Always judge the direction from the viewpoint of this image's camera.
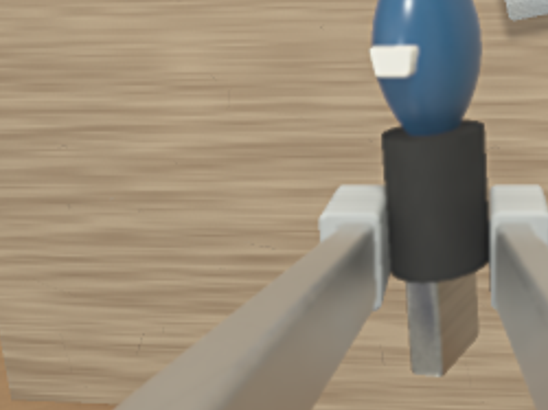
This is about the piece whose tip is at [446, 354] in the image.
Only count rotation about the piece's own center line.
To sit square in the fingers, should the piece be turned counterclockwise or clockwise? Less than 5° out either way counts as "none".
Counterclockwise
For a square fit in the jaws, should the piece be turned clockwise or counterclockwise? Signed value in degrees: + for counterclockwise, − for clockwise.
+20
